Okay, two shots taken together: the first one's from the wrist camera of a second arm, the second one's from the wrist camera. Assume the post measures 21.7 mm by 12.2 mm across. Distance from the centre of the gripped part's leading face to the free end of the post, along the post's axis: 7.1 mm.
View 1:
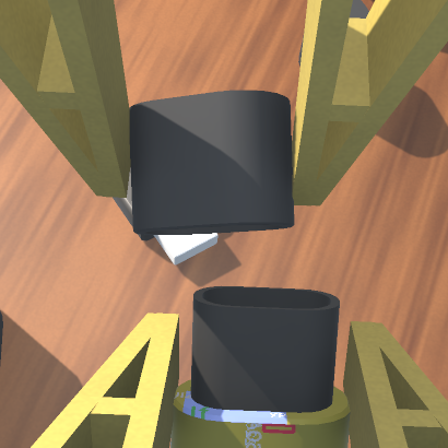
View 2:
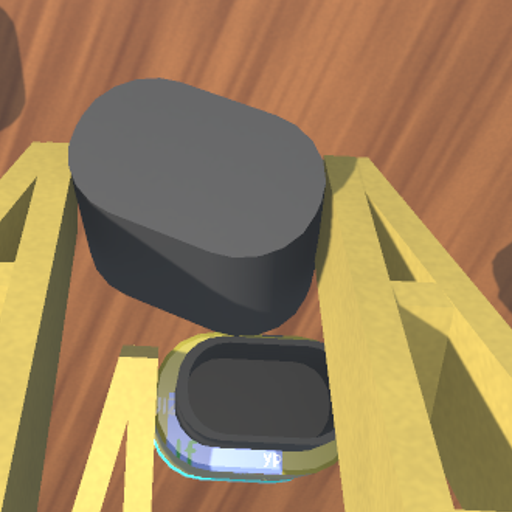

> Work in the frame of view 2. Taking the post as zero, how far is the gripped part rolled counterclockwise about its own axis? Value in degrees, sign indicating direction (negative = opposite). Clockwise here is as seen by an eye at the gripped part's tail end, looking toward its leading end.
-22
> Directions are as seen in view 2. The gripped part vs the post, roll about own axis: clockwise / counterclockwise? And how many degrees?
Clockwise, 22°
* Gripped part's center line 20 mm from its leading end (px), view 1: (208, 107)
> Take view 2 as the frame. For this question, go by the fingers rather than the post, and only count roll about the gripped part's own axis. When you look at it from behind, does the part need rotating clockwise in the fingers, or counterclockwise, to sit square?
counterclockwise
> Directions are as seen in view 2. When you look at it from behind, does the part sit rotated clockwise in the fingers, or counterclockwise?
clockwise
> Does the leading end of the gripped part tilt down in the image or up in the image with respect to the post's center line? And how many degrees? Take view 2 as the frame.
Down, 14°
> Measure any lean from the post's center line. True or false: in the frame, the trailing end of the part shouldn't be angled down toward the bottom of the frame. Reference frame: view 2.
False
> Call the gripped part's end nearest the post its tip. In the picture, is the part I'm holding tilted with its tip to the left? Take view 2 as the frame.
No
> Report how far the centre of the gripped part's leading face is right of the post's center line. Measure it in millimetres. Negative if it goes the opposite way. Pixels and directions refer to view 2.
-8.1
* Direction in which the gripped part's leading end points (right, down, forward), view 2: [0.06, 0.54, 0.84]
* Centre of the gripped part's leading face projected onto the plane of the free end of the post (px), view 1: (211, 272)
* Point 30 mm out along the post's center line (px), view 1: (277, 88)
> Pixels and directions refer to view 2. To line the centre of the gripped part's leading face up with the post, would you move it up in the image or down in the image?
Down
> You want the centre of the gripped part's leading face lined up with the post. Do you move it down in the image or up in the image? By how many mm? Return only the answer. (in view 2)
Down, 15.2 mm
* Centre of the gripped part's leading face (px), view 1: (213, 230)
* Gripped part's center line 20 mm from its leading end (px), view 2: (194, 163)
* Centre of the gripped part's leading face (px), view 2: (200, 251)
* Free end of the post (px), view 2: (268, 389)
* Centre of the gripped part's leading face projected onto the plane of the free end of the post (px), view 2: (198, 263)
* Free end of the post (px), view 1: (266, 297)
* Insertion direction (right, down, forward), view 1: [-0.04, 0.97, 0.26]
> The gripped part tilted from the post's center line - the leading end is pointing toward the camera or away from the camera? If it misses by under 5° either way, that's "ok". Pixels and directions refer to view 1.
Toward
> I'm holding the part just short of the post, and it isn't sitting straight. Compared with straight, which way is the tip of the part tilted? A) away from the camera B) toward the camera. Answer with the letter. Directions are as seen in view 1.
B
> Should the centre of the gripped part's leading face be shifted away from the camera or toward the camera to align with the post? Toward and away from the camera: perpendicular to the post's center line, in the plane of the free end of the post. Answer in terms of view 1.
Toward
